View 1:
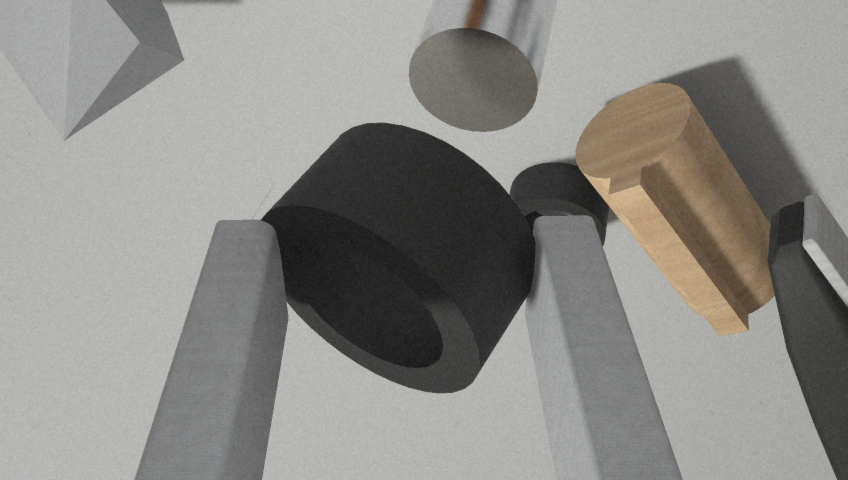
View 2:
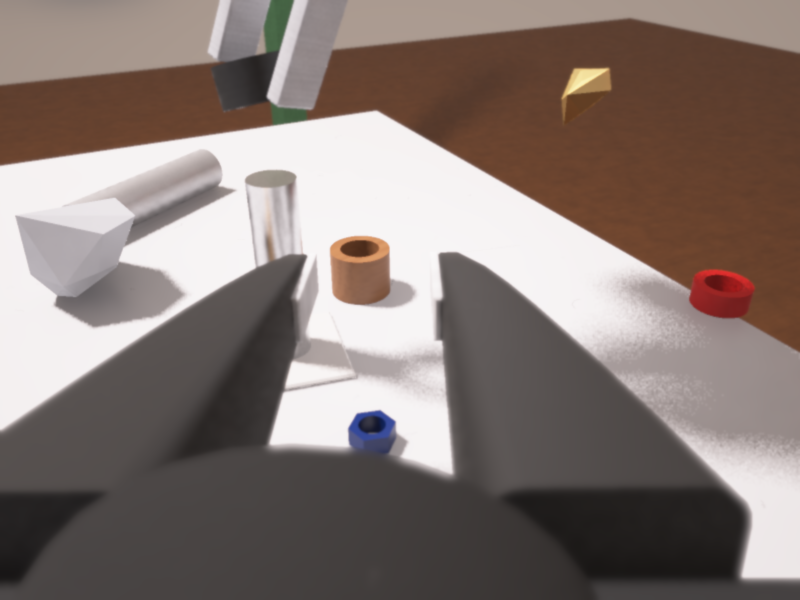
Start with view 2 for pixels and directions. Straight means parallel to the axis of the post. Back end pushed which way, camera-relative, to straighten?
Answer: Toward the camera.
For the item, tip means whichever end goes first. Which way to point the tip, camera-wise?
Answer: Away from the camera.
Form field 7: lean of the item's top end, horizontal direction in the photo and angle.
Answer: Left, 10°
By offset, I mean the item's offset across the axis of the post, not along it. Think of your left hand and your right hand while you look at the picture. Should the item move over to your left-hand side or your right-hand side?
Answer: It should move over to the left-hand side.
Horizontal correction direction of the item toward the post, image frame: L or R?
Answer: L
